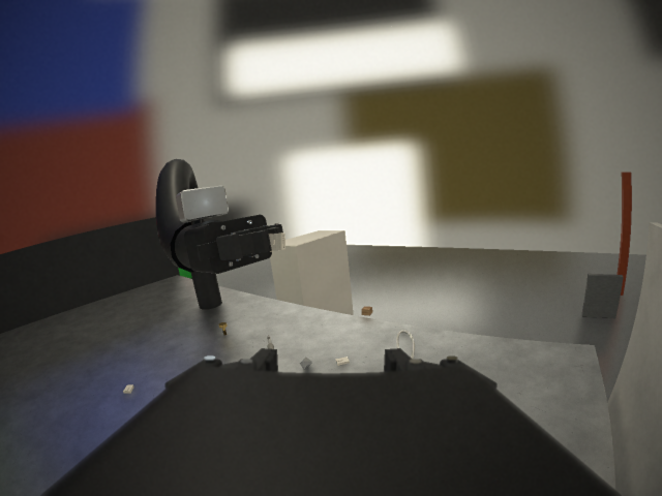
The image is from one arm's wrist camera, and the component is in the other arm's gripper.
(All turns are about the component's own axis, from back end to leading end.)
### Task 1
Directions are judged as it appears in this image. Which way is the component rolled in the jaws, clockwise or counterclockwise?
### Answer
Clockwise
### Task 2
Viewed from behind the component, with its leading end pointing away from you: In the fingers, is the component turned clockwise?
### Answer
No
